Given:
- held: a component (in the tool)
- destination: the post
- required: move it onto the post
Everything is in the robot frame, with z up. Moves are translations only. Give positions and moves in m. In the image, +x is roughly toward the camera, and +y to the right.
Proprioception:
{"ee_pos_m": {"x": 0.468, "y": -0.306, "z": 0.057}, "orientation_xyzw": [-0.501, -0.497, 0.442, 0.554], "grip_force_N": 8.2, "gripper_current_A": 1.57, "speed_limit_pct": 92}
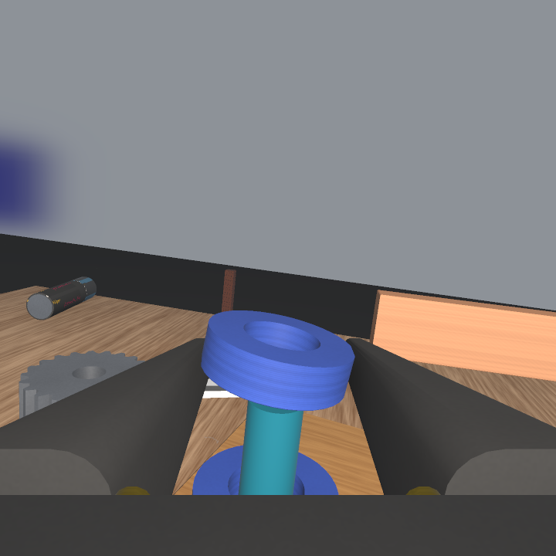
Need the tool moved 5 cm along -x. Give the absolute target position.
{"x": 0.418, "y": -0.306, "z": 0.057}
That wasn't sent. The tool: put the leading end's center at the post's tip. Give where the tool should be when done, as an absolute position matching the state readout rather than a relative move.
{"x": 0.473, "y": -0.305, "z": 0.051}
